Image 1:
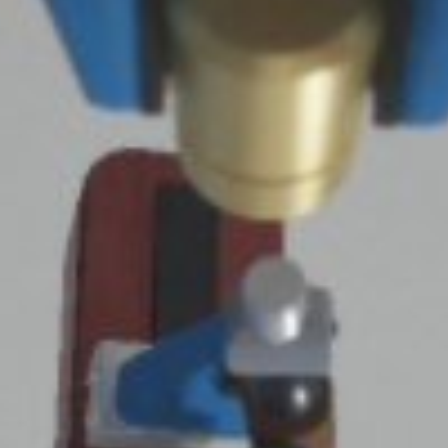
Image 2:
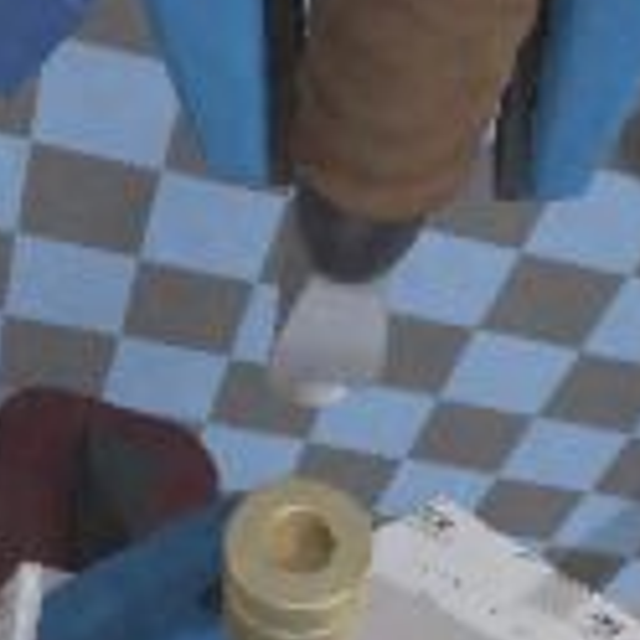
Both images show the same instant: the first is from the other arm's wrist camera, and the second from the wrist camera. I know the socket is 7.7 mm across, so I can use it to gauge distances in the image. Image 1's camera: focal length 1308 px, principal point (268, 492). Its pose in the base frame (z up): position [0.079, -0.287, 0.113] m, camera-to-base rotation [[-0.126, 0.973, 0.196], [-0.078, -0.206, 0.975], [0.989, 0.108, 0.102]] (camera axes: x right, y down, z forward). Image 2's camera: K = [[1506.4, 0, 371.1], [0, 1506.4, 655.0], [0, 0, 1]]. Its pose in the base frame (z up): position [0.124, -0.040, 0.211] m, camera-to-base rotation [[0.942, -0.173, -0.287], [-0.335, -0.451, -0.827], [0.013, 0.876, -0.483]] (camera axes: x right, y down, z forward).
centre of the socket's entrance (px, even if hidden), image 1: (267, 137)
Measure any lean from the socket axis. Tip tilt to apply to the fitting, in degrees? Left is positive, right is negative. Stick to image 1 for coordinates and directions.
-5°
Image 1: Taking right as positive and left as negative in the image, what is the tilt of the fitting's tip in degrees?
-5°
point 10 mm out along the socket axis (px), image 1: (264, 188)
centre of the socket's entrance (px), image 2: (299, 540)
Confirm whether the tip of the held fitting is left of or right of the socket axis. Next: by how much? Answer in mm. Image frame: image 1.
right, 1.6 mm
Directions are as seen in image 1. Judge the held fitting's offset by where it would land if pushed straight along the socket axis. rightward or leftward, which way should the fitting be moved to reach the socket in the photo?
leftward
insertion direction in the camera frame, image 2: [-0.09, 0.39, 0.91]
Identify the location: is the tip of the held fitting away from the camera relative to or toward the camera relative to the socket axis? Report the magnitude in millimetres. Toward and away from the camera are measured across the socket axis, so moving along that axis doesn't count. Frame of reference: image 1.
away, 0.8 mm
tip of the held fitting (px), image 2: (309, 368)
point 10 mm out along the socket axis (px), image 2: (304, 495)
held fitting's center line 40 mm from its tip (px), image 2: (405, 57)
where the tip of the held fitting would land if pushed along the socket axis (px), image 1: (286, 130)
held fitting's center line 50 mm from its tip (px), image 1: (292, 441)
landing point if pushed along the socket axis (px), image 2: (291, 553)
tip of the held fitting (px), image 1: (274, 283)
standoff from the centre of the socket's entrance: 35.3 mm
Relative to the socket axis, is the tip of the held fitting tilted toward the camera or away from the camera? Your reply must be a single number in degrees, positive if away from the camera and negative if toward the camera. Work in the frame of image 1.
6
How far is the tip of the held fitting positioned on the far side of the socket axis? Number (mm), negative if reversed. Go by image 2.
-1.7
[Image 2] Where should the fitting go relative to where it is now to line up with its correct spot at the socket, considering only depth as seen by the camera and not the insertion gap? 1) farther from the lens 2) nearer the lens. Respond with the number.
1
